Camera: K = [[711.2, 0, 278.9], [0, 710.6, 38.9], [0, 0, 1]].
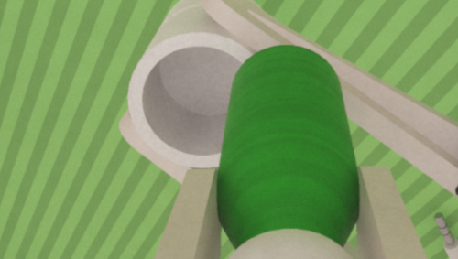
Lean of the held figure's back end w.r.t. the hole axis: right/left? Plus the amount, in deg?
0°
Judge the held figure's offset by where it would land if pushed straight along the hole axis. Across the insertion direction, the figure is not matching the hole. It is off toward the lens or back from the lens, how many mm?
Toward the lens, 4.2 mm.
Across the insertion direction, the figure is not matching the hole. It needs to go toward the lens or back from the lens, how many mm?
Back from the lens, 4.2 mm.
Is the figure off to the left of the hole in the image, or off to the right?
It's off to the right.
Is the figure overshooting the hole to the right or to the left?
right
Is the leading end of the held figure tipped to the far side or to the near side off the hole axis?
Near side
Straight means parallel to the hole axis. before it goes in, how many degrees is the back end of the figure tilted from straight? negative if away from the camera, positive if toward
-3°
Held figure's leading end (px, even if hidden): (286, 95)
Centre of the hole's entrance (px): (200, 102)
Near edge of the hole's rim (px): (207, 46)
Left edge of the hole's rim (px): (142, 94)
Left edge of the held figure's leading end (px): (233, 88)
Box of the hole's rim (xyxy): [142, 46, 259, 155]
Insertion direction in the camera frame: [0.00, -0.29, 0.96]
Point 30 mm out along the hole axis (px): (177, 181)
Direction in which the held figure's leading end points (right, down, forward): [0.00, -0.34, 0.94]
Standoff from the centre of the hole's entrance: 2.1 mm
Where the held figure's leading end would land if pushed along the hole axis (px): (286, 91)
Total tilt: 3°
